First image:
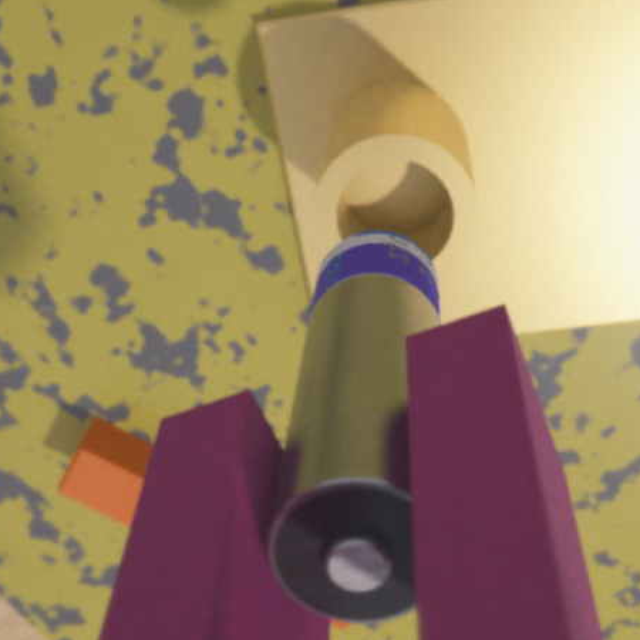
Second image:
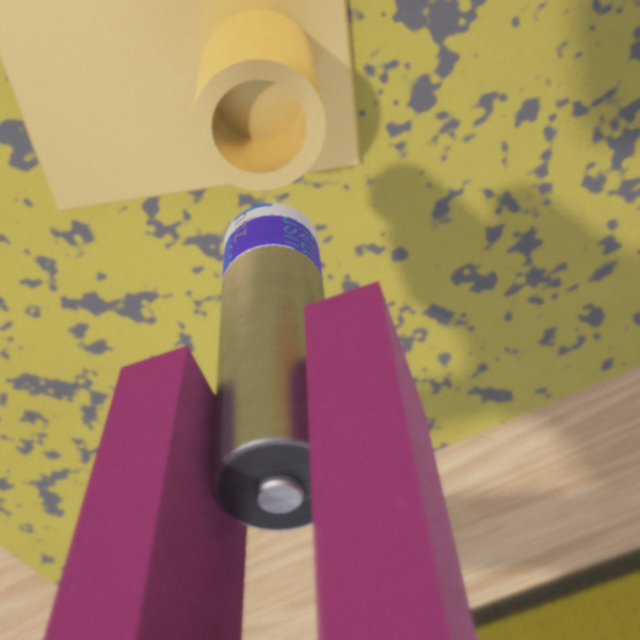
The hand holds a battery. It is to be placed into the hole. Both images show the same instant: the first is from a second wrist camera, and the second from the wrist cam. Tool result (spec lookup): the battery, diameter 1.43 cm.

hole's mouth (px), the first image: (395, 218)
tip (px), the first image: (377, 288)
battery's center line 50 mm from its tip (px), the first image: (358, 557)
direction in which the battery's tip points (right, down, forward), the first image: [0.03, -0.56, 0.83]
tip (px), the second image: (271, 245)
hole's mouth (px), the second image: (259, 128)
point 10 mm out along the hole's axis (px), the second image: (259, 152)
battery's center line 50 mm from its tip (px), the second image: (279, 489)
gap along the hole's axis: 34.4 mm
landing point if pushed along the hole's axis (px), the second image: (268, 149)
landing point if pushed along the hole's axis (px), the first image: (384, 191)

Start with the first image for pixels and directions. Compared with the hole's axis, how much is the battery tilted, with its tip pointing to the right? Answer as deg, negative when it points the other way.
0.1

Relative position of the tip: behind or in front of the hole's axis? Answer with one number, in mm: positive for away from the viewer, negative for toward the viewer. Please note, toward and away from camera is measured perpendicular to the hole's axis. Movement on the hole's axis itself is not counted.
-3.9

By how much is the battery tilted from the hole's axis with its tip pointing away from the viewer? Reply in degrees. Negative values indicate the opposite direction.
-0.3
